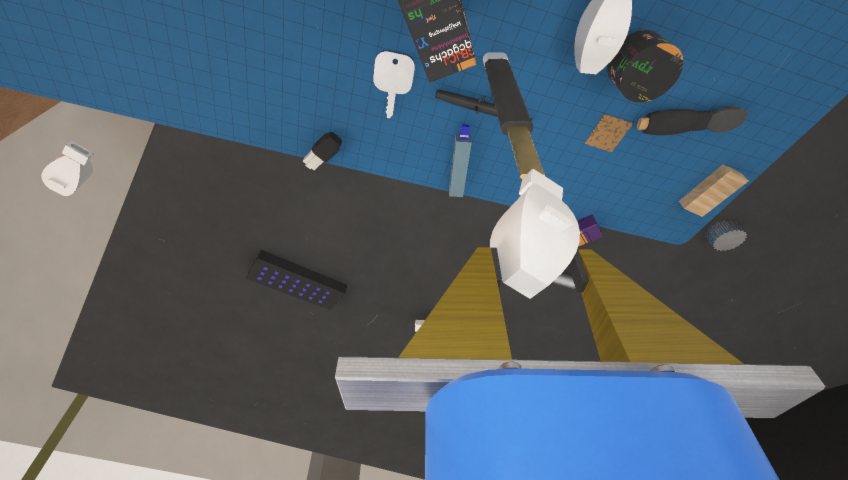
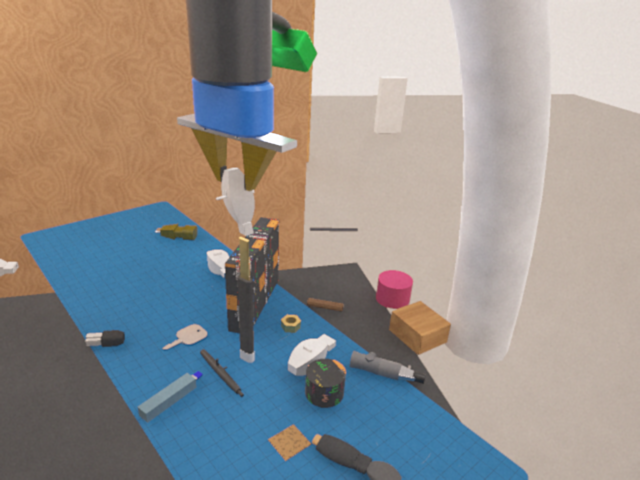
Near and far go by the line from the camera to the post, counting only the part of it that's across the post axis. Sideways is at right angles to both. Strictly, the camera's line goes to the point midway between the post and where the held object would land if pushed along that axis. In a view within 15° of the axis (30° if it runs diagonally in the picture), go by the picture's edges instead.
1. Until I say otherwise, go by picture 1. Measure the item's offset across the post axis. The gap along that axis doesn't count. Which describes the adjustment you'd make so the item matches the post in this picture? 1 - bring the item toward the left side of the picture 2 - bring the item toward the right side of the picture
1
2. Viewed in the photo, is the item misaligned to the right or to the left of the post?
Right
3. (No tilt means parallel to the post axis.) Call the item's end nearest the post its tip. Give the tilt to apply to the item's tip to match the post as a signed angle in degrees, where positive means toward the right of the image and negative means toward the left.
-15°
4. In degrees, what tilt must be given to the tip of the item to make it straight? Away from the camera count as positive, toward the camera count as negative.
-9°
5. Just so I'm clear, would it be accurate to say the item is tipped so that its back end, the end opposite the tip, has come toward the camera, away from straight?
Yes
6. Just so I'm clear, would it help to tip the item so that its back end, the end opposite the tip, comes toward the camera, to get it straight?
No
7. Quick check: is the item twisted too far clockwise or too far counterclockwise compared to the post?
clockwise
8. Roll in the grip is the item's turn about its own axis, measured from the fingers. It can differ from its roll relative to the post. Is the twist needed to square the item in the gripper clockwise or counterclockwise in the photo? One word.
counterclockwise
